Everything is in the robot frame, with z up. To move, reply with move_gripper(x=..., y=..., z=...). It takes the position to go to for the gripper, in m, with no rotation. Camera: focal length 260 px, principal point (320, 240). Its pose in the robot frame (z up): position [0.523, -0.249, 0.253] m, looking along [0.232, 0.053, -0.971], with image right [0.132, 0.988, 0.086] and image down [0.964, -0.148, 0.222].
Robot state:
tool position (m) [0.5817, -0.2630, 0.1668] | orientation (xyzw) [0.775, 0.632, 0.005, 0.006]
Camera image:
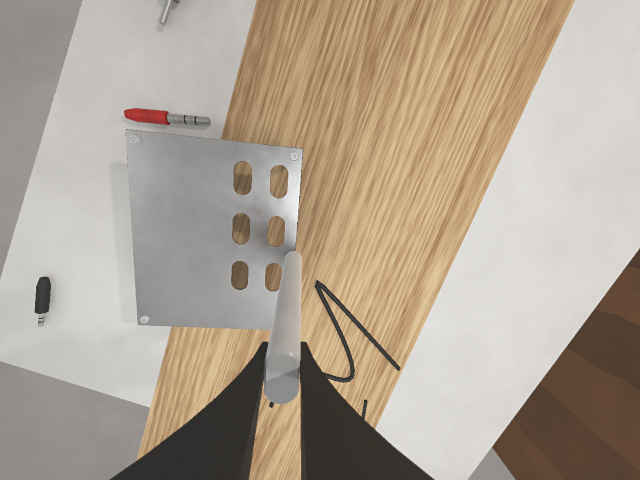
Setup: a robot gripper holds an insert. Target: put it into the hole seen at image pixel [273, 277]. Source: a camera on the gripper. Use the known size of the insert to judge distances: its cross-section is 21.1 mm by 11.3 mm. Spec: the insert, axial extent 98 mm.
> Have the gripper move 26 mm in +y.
move_gripper(x=0.5817, y=-0.2370, z=0.1668)
